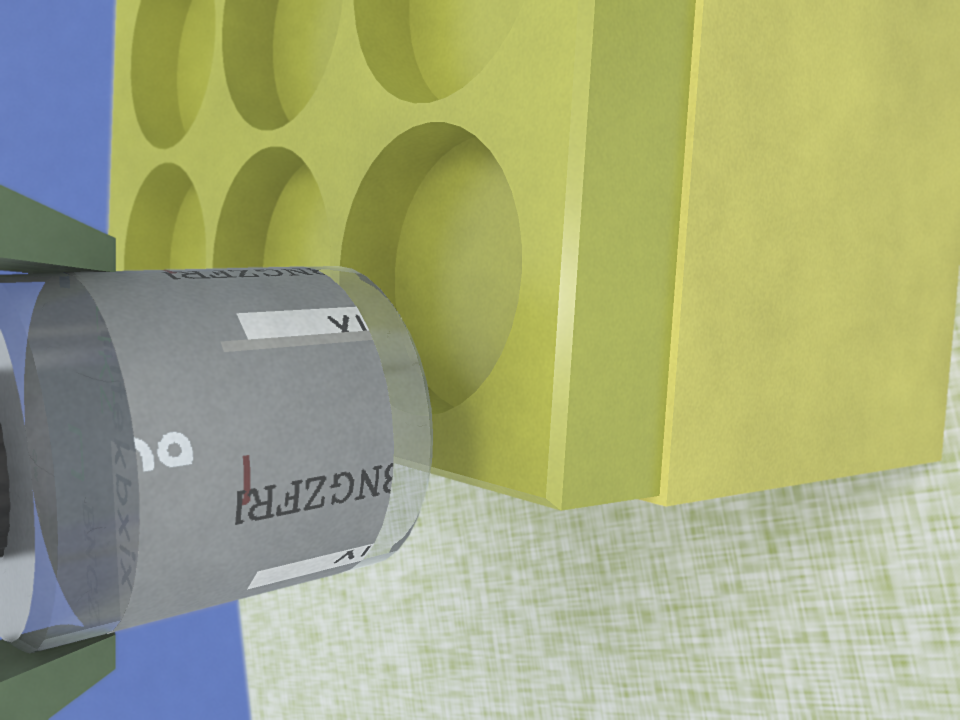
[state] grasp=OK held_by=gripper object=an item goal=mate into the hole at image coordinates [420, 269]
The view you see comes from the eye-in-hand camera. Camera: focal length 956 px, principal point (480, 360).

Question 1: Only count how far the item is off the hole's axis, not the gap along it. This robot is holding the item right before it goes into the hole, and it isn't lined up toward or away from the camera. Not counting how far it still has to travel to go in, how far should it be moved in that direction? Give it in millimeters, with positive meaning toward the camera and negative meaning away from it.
-1.8 mm
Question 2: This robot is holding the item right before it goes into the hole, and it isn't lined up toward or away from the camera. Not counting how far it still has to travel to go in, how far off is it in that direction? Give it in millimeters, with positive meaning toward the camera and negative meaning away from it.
+1.8 mm
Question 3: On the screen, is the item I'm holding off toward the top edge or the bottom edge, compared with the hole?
bottom
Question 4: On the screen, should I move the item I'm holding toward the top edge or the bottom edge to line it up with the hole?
top
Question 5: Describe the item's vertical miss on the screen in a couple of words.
Too far down
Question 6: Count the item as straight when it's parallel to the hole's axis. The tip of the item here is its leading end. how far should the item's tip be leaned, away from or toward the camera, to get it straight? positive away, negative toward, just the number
+2°
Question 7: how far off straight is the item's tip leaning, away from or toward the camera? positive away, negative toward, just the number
-2°
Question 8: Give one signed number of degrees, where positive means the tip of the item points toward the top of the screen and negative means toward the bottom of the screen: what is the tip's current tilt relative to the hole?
5
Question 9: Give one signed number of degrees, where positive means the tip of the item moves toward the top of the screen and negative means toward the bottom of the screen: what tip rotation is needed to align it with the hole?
-5
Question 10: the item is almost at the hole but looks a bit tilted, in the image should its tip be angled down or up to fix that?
its tip should be angled down.
